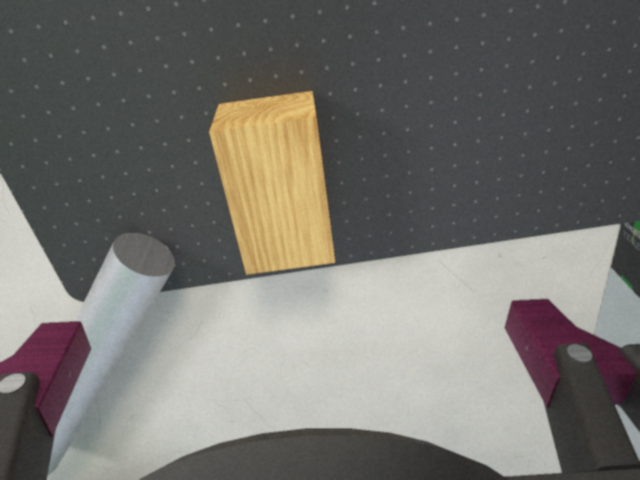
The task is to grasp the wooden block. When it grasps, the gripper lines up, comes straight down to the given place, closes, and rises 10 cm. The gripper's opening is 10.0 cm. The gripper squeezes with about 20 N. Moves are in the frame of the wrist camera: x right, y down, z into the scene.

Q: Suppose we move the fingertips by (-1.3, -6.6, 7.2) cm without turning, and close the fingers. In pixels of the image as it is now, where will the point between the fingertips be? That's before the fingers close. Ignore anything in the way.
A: (274, 119)

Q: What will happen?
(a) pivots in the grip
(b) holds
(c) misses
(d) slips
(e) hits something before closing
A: b

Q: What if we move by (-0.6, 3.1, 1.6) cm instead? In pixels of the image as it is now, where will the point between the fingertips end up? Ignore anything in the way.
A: (281, 429)

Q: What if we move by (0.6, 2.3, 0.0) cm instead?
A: (328, 421)

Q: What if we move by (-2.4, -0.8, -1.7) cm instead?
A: (178, 298)

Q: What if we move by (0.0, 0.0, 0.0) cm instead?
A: (300, 325)

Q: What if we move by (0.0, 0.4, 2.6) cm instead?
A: (304, 322)

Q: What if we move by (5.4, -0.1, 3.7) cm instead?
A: (478, 300)

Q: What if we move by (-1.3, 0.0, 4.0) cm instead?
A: (264, 303)
